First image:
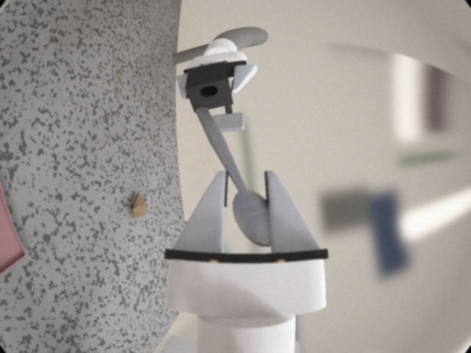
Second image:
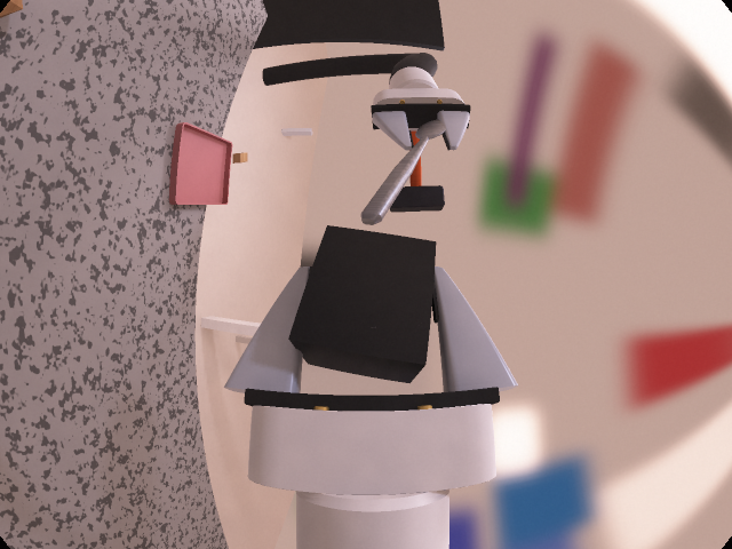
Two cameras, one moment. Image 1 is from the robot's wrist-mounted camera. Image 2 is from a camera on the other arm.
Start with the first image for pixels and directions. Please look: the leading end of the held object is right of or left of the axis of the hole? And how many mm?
left, 8.8 mm

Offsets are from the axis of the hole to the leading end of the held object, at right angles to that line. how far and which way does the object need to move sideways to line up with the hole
8.8 mm right

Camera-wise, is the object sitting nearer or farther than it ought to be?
farther

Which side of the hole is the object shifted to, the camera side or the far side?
The far side, 6.8 mm.

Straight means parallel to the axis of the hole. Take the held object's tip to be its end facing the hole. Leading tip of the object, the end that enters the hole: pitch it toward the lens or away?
Toward the lens

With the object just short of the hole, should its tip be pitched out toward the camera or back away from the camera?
Out toward the camera

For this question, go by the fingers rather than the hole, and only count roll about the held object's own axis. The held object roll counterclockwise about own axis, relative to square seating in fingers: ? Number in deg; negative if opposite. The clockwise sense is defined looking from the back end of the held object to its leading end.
-16

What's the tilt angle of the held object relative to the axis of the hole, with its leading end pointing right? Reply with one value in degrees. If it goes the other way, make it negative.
-15

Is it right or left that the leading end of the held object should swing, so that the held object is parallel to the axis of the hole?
right

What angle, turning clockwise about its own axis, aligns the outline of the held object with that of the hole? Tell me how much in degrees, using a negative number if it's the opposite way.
-22
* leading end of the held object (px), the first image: (200, 109)
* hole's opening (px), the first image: (208, 91)
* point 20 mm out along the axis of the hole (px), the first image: (209, 101)
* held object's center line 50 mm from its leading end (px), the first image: (216, 139)
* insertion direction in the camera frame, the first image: [-0.14, -0.84, 0.52]
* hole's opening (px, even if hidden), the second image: (379, 265)
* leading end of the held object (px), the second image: (368, 221)
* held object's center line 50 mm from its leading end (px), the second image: (401, 172)
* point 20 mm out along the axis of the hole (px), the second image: (385, 235)
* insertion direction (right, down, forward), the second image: [-0.19, 0.83, -0.52]
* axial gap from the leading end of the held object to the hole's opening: 23.9 mm
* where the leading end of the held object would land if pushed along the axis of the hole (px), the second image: (359, 256)
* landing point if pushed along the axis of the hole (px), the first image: (201, 96)

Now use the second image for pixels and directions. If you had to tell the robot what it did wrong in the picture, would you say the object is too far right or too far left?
I'd say it's too far left.
